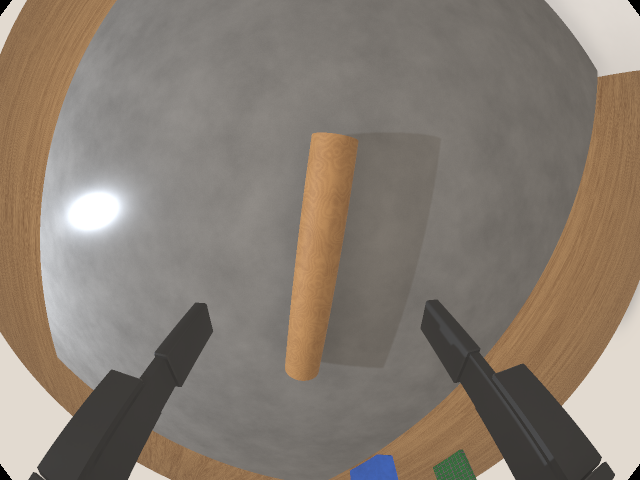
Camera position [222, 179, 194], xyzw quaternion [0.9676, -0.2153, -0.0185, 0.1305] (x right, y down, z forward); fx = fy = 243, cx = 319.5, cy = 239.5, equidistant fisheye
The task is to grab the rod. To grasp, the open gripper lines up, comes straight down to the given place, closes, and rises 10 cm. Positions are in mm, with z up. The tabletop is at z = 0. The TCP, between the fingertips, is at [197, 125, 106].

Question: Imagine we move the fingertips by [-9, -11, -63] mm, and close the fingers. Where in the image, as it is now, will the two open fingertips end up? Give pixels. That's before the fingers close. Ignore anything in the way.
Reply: [242, 285] and [380, 284]

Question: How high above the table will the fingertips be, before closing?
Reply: 43 mm

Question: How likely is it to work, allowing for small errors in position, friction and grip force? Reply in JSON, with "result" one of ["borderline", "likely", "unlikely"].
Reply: {"result": "unlikely"}
